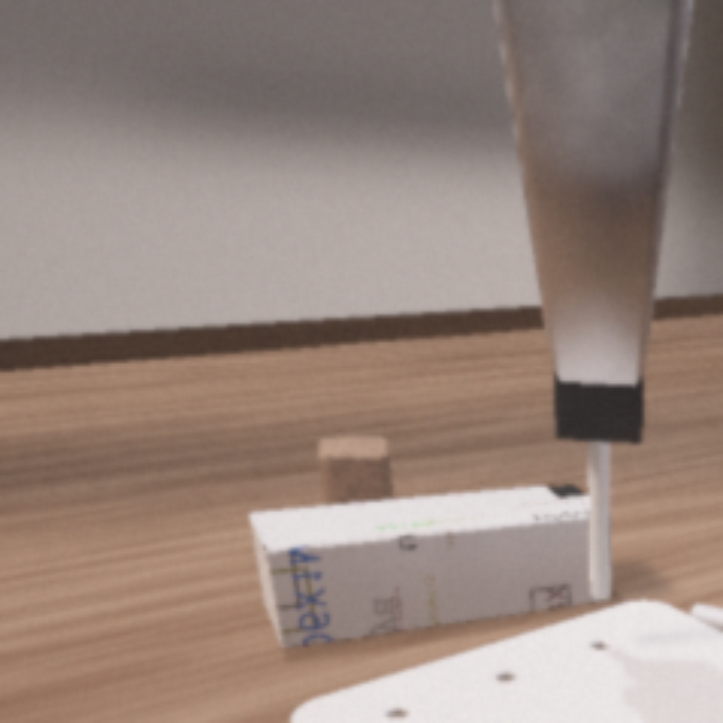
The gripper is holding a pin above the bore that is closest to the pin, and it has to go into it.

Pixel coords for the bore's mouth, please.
[600, 644]
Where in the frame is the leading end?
[600, 594]
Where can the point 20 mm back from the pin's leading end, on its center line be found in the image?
[599, 513]
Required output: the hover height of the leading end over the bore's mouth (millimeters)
13.1
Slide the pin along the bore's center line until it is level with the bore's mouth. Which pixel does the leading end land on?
[600, 644]
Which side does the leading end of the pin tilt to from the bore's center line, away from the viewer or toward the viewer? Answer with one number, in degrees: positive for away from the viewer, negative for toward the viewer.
0
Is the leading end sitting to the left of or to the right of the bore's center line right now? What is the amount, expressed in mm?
0.1 mm right
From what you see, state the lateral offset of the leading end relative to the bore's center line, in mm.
0.1
